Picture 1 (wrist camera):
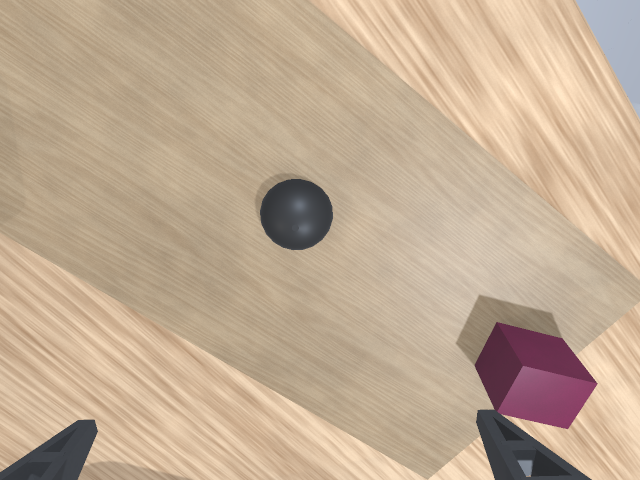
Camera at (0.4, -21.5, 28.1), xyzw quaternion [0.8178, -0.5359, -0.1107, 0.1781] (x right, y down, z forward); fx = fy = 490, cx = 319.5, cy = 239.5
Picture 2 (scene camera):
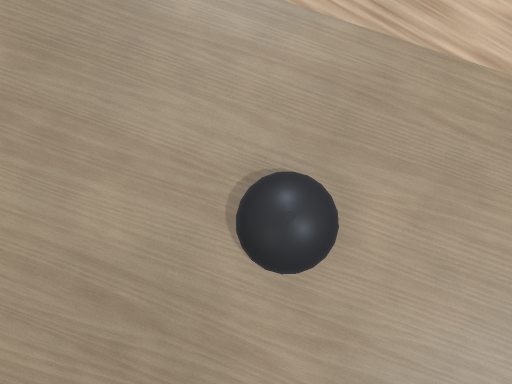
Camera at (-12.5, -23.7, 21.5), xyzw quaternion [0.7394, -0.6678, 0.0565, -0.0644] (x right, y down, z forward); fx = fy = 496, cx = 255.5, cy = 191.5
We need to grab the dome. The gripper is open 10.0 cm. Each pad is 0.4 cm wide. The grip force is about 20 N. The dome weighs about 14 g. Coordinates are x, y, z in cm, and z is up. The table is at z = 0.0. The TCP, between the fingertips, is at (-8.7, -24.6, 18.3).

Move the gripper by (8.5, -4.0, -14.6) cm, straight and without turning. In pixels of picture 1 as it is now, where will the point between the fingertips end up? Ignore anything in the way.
(444, 97)

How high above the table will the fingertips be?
3.6 cm

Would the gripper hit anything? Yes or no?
No

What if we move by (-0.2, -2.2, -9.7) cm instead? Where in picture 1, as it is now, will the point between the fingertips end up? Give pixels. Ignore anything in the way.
(340, 279)

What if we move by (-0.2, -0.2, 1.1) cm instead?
(290, 462)

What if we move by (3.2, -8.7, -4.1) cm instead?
(561, 342)

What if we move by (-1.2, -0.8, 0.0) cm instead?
(297, 460)

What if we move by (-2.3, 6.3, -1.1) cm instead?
(47, 380)

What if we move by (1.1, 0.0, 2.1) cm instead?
(301, 457)

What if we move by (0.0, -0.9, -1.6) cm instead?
(317, 388)

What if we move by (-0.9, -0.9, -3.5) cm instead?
(306, 371)
